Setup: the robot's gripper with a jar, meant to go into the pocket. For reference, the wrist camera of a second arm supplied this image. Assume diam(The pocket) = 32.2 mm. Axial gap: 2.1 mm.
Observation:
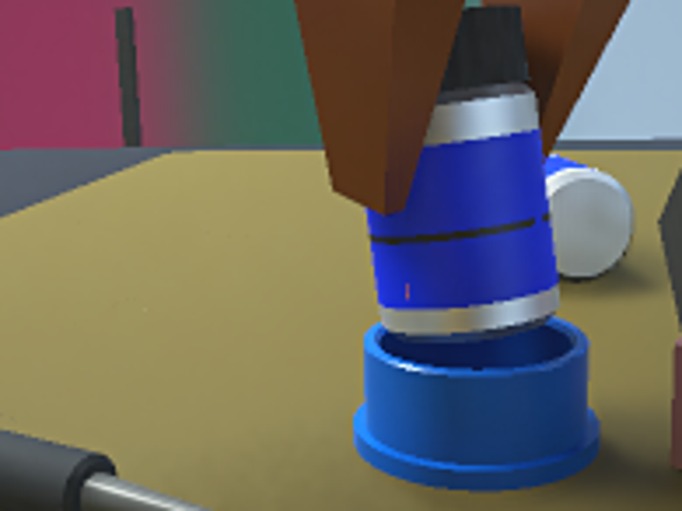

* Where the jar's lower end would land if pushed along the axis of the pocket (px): (471, 337)
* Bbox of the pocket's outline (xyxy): [379, 309, 571, 368]
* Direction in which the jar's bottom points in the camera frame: [0.14, 0.99, 0.09]
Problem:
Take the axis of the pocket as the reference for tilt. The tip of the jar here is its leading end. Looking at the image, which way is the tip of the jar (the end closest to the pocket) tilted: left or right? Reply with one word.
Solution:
right
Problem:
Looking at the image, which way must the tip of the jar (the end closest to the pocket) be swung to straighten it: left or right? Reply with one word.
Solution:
left
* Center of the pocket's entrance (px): (474, 336)
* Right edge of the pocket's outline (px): (571, 337)
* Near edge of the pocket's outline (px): (474, 368)
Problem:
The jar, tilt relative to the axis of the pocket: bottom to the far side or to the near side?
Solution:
Near side
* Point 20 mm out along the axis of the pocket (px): (473, 220)
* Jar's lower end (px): (471, 324)
